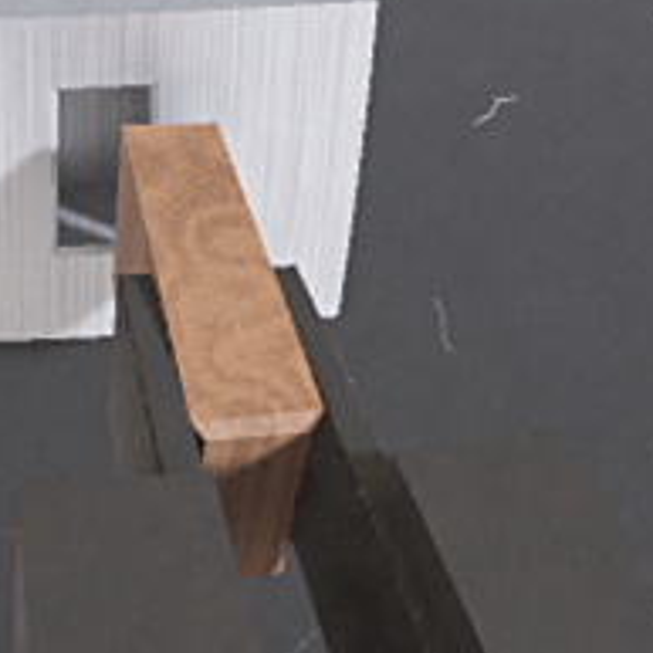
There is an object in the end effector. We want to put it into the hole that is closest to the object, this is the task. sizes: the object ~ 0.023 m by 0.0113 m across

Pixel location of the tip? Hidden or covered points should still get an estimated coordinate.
(161, 199)
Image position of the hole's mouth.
(104, 174)
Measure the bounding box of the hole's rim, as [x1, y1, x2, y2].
[58, 90, 152, 251]
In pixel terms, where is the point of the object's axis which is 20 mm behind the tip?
(189, 303)
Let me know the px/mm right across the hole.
8.0
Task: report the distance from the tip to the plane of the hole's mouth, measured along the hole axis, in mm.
6.4
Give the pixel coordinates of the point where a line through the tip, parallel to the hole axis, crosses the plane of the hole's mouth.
(154, 172)
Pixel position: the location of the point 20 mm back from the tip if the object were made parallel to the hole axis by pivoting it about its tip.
(189, 296)
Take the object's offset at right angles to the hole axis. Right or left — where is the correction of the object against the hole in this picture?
Left
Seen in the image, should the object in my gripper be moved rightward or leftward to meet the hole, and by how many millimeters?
Leftward, 6.1 mm
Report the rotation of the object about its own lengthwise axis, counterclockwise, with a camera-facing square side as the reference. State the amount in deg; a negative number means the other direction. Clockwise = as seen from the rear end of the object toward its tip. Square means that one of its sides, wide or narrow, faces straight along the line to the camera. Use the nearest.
-16
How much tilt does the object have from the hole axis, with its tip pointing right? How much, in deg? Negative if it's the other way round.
+1
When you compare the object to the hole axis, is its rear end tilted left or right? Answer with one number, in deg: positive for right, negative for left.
-1
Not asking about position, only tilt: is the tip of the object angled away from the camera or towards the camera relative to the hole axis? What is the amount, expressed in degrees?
3° towards
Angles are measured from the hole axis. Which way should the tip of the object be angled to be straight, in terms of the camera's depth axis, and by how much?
Away from the camera, 3°
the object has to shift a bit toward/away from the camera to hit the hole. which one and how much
toward, 1.7 mm
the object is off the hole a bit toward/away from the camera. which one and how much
away, 1.7 mm
